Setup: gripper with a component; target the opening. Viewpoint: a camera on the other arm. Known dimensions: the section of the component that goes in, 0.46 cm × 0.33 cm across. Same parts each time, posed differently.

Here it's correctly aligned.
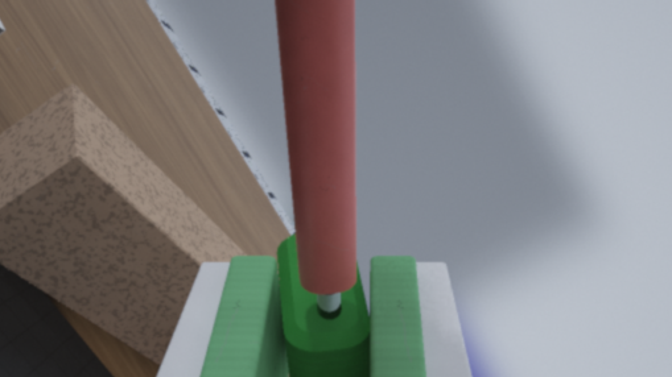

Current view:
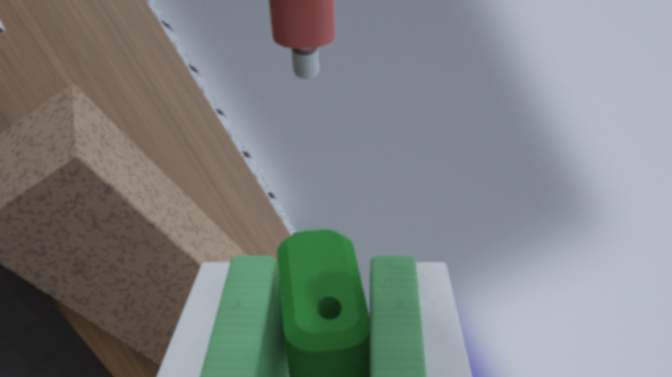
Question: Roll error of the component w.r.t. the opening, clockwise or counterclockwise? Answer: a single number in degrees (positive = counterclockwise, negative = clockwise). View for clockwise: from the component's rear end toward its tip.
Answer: 0
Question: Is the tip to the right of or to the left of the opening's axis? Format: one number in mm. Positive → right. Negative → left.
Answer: -1.4
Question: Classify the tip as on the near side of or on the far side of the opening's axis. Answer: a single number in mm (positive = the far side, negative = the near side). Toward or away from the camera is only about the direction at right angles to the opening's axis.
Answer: +15.6
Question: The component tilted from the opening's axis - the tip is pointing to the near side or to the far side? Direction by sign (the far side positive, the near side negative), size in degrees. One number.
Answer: +4
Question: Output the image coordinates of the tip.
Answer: [305, 70]
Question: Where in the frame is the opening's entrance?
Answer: [329, 307]

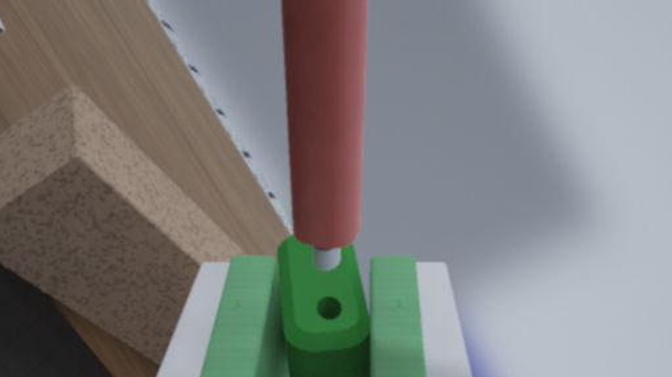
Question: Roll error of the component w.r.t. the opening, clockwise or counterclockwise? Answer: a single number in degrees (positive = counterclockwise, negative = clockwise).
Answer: -23
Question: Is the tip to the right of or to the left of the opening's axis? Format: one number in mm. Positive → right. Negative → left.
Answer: 0.0
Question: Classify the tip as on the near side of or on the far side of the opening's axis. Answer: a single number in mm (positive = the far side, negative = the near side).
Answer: -3.6
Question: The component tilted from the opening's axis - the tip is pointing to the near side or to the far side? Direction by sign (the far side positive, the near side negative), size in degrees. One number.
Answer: -1
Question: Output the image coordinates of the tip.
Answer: [327, 260]
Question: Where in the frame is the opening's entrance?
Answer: [329, 307]

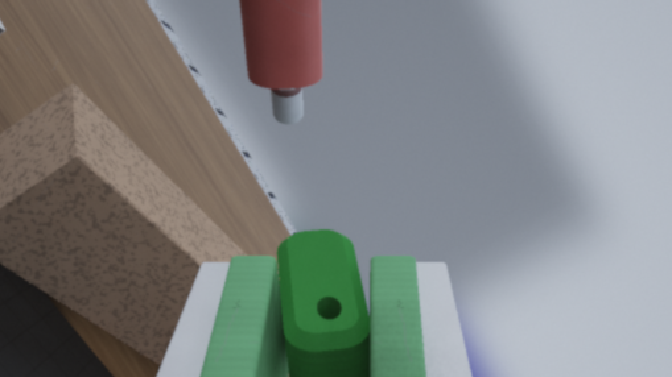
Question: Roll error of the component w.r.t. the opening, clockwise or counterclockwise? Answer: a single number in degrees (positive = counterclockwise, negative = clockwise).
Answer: 0
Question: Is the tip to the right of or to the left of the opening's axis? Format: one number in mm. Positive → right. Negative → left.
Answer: -3.4
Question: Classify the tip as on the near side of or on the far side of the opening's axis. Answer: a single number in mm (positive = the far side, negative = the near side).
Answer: -0.2
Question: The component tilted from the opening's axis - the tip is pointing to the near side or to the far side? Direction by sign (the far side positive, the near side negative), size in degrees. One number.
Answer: +2
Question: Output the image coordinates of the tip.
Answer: [288, 114]
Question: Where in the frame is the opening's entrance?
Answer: [329, 307]

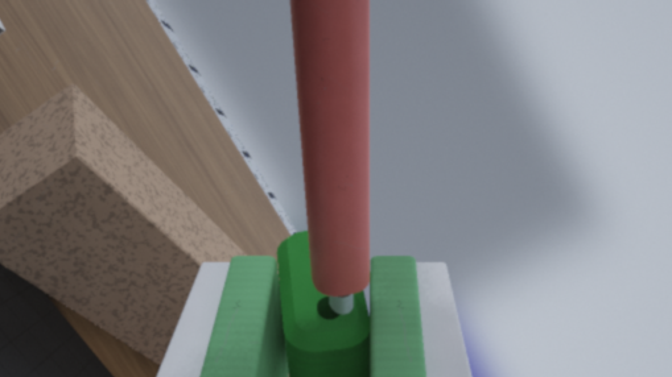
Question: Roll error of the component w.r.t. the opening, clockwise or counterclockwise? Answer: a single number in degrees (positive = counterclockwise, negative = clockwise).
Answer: +8
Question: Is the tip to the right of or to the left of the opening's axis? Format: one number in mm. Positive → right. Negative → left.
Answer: +1.8
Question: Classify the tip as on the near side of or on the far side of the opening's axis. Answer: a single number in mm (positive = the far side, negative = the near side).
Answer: +0.4
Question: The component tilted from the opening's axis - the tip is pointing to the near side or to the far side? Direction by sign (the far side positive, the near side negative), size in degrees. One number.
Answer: -3
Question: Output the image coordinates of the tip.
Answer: [341, 304]
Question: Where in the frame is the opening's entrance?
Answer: [329, 307]

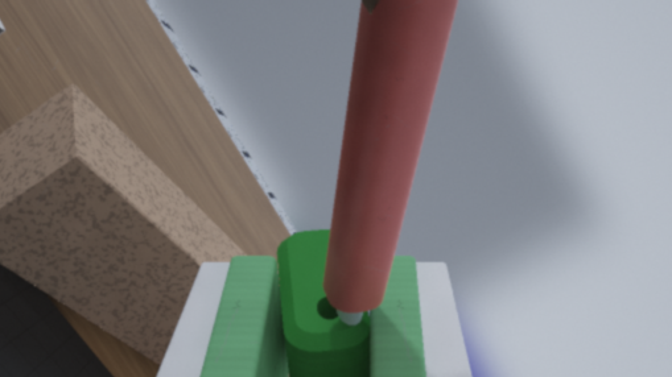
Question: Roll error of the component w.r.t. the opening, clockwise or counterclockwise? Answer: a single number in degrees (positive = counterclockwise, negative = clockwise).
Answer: +13
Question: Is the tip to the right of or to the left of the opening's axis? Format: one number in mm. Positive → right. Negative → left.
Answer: +2.7
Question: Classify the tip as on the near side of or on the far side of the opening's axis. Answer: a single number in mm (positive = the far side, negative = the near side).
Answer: -2.7
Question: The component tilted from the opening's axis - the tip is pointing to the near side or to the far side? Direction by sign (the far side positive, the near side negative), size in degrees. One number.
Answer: +7
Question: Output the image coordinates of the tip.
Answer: [348, 312]
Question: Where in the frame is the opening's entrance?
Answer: [329, 307]

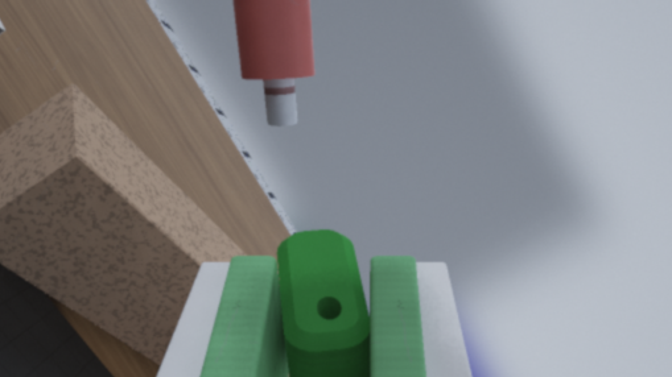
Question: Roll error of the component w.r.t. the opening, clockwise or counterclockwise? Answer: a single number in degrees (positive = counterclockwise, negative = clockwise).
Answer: 0
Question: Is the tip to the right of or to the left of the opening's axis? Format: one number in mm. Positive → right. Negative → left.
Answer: -4.1
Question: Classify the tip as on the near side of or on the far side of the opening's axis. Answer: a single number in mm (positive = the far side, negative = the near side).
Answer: -0.3
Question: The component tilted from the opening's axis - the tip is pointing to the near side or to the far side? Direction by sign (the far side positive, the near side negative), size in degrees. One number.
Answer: -20
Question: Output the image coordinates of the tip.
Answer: [282, 123]
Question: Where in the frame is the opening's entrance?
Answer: [329, 307]
